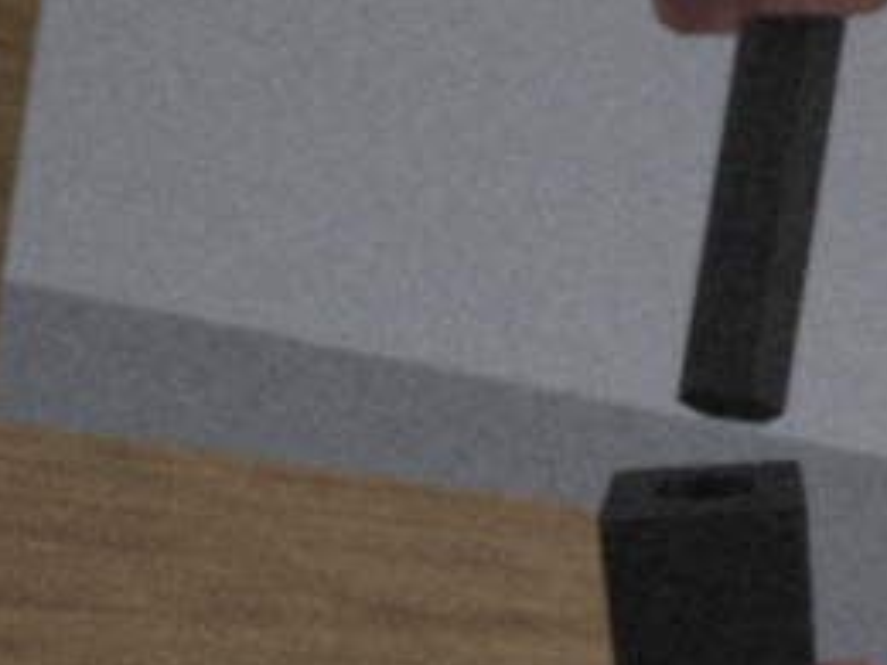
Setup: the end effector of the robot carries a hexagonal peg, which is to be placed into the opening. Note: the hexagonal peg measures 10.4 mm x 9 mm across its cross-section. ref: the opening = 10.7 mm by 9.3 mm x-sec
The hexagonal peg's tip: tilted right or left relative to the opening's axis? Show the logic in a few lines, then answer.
Tip at [730, 408]
30 mm back along its center line: [778, 109]
If it were straight, that would be at [703, 62]
The difference has a component of 76.6 px right
At about 10.98 px/mm, that's 76.6 / 10.98 = 7.0 mm
Its back end leans asin(7.0 / 30) = 13° that way, so its tip points left
Answer: Left

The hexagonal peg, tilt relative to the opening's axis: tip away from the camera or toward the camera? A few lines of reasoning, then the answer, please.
If it were straight, the hexagonal peg would be seen about 80° from end-on
It's seen about 105° from end-on
Its back end leans 105 - 80 = 25° away from the camera, so its tip points toward the camera
Answer: Toward

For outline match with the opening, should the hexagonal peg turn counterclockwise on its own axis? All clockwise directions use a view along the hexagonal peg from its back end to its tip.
No

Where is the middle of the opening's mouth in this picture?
[704, 487]

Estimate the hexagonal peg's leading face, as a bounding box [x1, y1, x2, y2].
[678, 391, 782, 424]

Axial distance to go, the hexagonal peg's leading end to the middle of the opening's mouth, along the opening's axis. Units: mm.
7.4 mm

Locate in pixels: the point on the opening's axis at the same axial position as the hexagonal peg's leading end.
[697, 410]

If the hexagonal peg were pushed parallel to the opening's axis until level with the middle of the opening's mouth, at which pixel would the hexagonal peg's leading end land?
[736, 486]
